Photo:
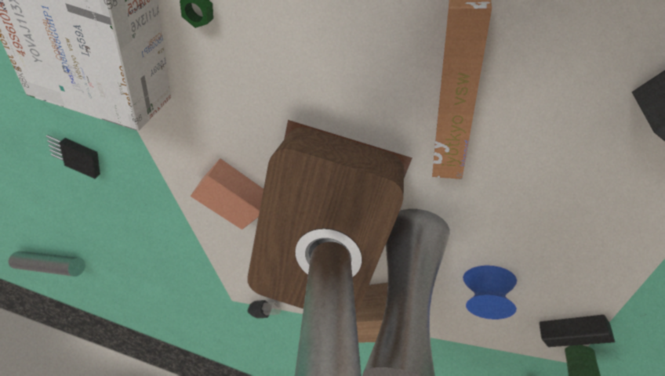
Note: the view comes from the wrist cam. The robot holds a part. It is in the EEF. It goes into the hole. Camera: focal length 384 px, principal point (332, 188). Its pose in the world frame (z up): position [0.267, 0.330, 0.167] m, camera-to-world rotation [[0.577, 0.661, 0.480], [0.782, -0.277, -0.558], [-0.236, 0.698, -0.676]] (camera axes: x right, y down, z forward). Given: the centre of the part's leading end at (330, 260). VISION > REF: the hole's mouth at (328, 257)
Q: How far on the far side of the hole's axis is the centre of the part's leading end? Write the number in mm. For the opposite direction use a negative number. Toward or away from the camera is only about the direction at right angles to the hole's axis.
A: -16
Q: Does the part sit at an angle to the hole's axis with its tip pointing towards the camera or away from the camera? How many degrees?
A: 15° away
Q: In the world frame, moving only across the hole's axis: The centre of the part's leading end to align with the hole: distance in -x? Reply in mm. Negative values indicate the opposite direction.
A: -9
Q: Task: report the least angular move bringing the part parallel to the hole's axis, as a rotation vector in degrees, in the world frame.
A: [15, 6, 2]
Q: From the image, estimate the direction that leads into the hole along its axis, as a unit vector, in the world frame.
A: [0.20, -0.21, -0.96]
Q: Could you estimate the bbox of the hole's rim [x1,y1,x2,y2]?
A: [308, 240, 348, 273]
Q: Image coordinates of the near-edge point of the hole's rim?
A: (332, 241)
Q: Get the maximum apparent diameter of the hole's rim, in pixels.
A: 41
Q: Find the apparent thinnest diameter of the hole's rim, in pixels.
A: 32
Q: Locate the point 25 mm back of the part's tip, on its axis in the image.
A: (329, 287)
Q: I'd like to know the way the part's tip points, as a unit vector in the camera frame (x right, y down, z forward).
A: [0.00, -0.28, 0.96]
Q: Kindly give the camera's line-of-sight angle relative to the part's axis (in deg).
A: 27
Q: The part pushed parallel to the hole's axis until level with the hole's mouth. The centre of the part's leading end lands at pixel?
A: (337, 236)
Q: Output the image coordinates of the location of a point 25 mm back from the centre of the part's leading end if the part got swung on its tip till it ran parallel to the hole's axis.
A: (320, 296)
